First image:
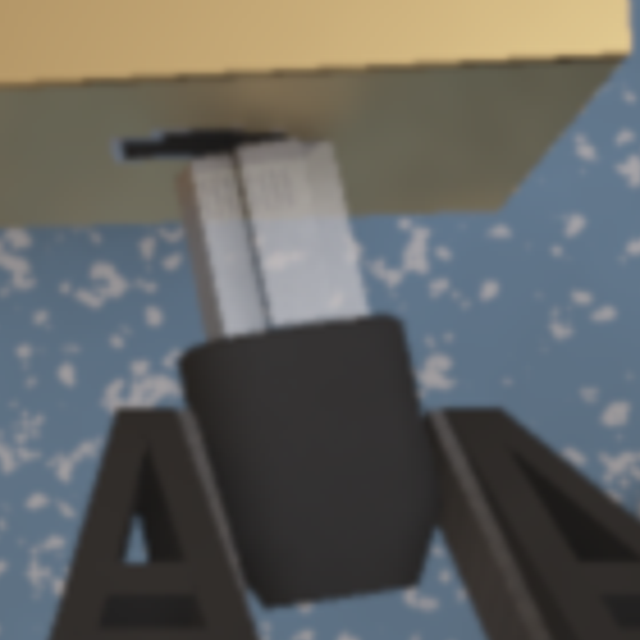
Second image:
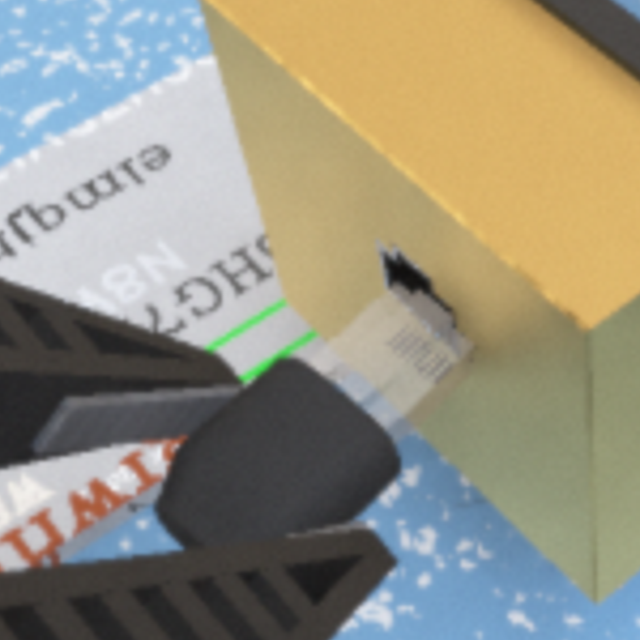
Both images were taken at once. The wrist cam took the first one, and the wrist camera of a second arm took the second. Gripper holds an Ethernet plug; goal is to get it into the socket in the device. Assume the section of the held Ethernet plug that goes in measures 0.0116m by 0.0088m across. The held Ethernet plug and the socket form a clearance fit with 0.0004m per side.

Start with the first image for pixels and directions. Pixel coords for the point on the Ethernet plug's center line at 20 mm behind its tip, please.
(299, 395)
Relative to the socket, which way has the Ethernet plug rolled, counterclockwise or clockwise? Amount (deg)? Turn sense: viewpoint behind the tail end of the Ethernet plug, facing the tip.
11.7° clockwise
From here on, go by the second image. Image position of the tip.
(435, 327)
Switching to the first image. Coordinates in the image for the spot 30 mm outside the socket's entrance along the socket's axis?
(208, 509)
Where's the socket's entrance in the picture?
(196, 146)
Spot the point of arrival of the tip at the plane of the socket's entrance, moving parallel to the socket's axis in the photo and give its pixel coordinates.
(250, 145)
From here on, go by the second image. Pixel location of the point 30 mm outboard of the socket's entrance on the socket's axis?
(197, 448)
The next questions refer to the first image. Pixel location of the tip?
(250, 157)
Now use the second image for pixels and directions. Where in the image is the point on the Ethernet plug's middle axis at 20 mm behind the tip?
(309, 444)
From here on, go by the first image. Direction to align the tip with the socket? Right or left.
left
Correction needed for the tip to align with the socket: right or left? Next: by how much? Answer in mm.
4 mm left
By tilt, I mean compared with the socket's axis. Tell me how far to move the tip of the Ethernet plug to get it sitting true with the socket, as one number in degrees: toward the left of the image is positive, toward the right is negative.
-9.0°
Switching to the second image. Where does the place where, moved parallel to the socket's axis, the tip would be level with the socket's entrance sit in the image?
(442, 322)
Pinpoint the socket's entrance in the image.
(418, 298)
